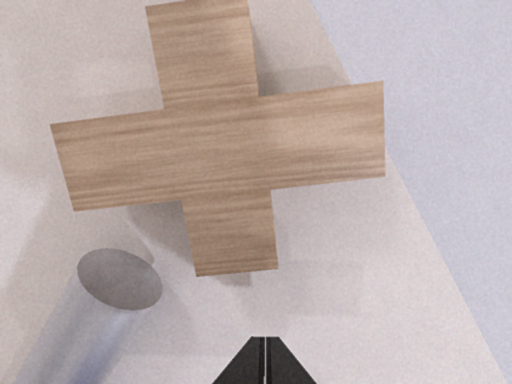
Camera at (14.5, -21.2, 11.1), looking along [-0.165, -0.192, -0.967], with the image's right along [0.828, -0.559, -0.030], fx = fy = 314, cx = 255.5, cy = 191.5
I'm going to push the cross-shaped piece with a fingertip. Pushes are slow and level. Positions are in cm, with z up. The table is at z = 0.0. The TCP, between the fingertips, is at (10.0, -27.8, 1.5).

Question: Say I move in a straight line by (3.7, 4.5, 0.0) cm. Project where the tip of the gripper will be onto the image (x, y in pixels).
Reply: (283, 182)

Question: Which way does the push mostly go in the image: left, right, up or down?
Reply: up

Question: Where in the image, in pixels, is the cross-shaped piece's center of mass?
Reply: (224, 145)

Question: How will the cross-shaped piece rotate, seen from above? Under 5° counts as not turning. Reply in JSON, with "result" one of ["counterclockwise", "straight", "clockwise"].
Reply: {"result": "counterclockwise"}

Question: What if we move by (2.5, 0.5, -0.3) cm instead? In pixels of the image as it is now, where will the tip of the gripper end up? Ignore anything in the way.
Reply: (316, 291)

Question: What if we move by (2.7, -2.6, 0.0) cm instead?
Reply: (367, 359)

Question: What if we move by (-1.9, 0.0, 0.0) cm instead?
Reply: (223, 364)
